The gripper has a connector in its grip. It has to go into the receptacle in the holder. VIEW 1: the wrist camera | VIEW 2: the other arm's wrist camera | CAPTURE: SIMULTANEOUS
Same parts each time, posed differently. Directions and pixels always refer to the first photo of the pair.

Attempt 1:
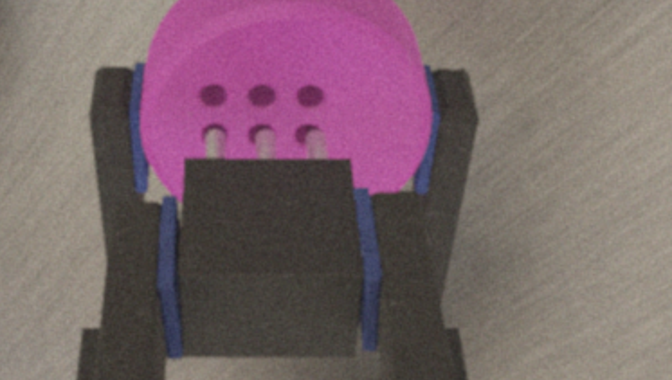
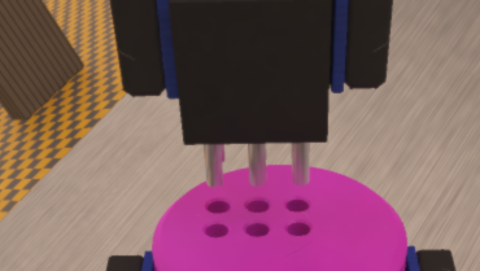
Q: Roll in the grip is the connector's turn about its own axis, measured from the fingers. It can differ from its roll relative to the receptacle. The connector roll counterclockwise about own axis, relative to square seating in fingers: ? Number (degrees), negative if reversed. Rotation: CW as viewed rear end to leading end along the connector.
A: -3.0
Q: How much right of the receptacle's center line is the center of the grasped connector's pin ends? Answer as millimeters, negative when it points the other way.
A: 0.4

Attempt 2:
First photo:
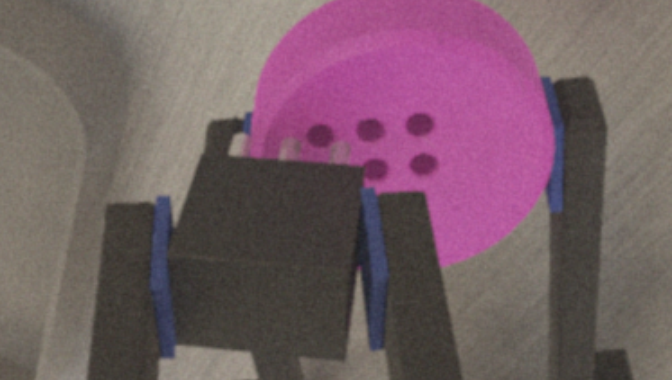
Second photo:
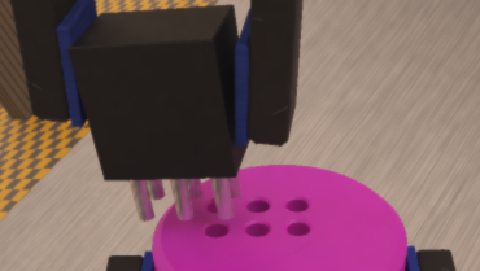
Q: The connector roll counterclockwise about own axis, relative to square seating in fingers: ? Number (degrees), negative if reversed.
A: -1.6
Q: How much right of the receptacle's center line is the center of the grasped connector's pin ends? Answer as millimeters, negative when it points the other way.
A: -13.2
